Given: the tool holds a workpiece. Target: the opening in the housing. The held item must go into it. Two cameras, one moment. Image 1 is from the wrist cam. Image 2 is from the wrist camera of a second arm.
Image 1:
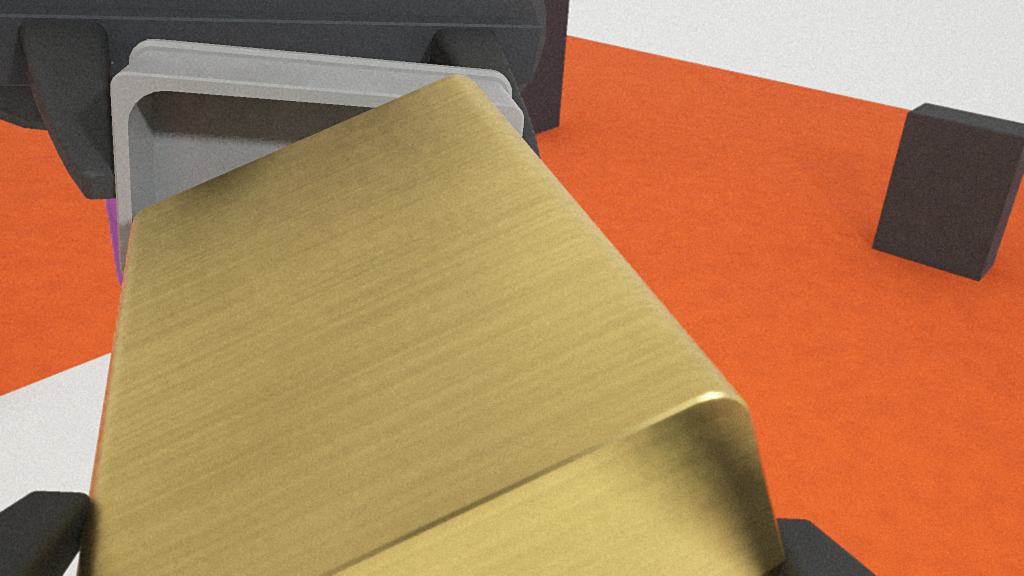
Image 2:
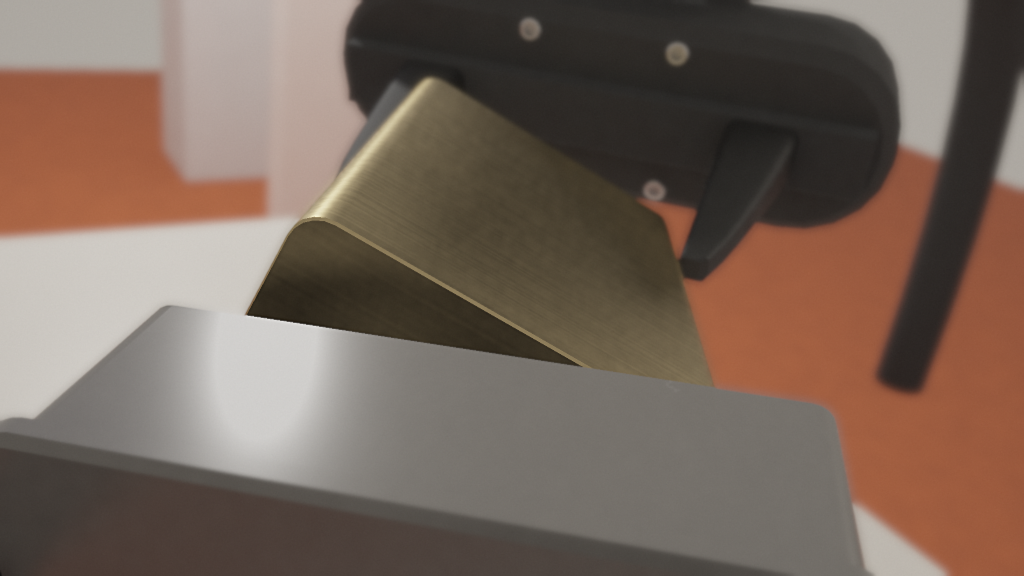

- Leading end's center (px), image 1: (334,212)
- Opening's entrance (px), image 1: (322,194)
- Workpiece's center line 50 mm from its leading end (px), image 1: (389,401)
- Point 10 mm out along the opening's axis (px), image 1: (321,213)
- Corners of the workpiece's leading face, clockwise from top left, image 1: (120,217), (470,65), (523,207), (209,349)
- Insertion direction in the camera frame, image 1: [-0.17, -0.40, 0.90]
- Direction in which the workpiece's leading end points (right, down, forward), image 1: [-0.28, -0.48, 0.83]
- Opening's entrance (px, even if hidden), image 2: (470,496)
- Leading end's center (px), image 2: (476,426)
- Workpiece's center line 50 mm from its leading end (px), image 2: (507,263)
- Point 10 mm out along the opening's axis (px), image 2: (492,436)
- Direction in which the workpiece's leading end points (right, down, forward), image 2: [-0.06, 0.38, -0.92]
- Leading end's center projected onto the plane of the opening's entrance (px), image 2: (451,488)
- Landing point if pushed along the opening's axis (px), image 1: (335,191)

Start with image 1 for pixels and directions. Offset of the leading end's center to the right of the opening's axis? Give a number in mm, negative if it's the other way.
2.0

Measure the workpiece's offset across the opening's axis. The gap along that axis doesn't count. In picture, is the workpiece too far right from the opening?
Yes

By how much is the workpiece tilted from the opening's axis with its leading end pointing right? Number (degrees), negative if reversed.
-7.4

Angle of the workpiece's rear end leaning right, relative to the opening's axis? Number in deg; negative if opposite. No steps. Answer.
7.4

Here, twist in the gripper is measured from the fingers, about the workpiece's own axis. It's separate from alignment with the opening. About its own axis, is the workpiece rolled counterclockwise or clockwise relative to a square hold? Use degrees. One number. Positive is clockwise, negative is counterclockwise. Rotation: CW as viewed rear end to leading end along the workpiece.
-23.9

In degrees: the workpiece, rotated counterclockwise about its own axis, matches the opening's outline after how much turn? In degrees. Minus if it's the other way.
-27.2

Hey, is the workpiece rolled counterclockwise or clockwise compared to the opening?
Counterclockwise

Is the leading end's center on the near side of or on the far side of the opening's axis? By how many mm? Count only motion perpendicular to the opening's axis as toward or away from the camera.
Near side, 0.5 mm

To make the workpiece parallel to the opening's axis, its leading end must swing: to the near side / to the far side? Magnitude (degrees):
Far side, 5.2°

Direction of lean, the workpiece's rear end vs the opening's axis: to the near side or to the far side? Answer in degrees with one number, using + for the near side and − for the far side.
-5.2

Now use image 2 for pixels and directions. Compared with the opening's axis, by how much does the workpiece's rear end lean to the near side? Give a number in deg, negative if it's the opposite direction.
-6.9

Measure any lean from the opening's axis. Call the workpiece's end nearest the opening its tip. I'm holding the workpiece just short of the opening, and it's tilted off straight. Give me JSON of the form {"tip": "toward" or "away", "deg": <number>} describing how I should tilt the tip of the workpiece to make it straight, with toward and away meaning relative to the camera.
{"tip": "away", "deg": 6.9}
